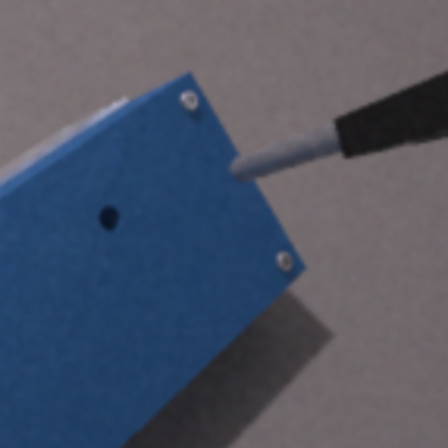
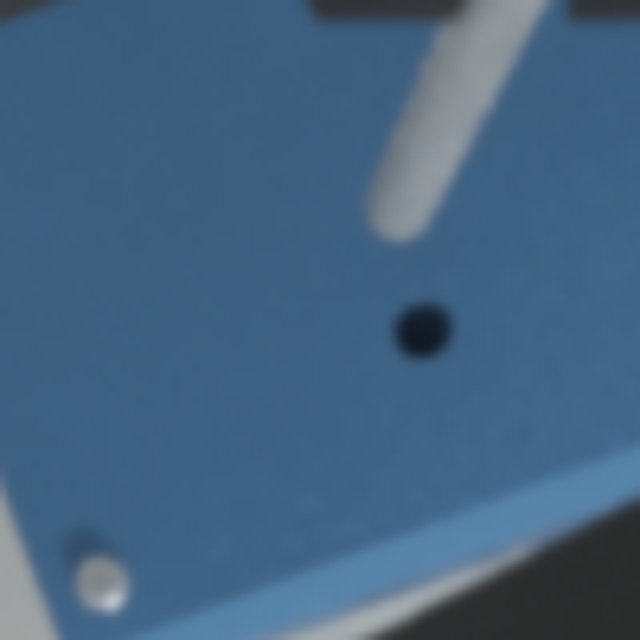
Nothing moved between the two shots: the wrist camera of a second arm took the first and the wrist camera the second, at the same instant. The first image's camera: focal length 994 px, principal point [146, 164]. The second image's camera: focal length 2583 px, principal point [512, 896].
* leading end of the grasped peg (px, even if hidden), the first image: [240, 170]
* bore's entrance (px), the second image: [422, 328]
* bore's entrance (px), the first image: [110, 219]
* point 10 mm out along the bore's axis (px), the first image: [137, 210]
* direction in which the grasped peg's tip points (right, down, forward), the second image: [-0.18, 0.02, 0.98]
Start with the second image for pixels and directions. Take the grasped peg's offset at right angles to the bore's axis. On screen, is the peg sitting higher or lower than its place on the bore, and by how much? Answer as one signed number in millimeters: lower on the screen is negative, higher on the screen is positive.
-1.1 mm
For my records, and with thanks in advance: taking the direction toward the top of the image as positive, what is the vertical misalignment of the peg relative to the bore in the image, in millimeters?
-1.1 mm
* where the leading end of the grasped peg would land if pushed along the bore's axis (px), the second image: [418, 340]
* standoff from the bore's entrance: 42.8 mm
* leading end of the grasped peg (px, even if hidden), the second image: [396, 209]
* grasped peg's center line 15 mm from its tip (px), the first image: [286, 154]
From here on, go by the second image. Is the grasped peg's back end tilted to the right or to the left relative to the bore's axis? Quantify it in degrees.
right, 10 deg
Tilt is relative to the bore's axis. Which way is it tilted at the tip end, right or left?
left
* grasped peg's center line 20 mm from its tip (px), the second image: [438, 122]
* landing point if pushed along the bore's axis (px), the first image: [110, 213]
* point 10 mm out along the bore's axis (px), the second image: [417, 301]
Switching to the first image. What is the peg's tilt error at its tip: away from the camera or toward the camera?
The tip is off by 10° away from the camera.
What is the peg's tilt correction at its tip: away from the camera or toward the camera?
The tip needs 10° toward the camera.
